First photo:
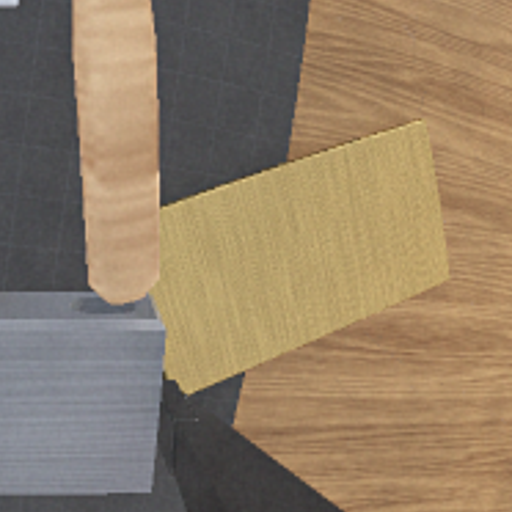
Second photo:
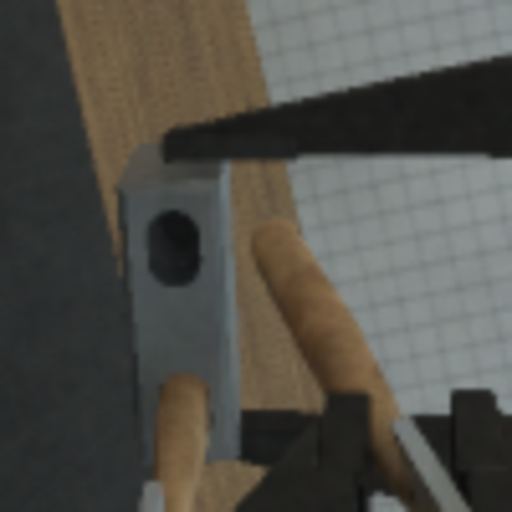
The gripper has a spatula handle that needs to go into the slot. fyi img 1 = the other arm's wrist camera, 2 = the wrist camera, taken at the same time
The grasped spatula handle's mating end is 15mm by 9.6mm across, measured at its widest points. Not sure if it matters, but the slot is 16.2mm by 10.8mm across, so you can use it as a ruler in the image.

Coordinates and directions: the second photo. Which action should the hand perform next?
Tilt the spatula handle's tail end 10.6 degrees to the left and 4.8 degrees toward the top of the picture, pivoting on its leading end. Turn it 16.7 degrees clockwise, as seen from its tail end. Move the spatula handle 20.6 mm to the left and 2.4 mm toward the bottom of the picture. Then push it straight in.

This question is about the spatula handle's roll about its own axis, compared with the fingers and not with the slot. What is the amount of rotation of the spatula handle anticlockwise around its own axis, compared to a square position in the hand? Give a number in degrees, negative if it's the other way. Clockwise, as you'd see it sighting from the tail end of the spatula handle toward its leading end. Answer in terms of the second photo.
15.7
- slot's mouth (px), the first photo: (104, 305)
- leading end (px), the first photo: (124, 295)
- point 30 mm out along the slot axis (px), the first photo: (108, 182)
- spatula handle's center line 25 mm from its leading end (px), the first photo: (121, 185)
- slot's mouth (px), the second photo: (173, 249)
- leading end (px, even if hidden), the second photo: (275, 247)
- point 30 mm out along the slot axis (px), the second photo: (162, 291)
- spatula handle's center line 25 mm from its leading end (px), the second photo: (301, 293)
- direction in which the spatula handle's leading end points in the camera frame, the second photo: [-0.27, -0.43, 0.86]
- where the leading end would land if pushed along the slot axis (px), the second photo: (275, 234)
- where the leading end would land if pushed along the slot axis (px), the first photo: (122, 341)

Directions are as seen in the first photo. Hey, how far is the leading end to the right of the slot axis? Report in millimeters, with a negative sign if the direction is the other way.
4.5

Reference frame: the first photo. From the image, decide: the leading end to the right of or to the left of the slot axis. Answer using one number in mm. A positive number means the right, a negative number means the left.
4.5
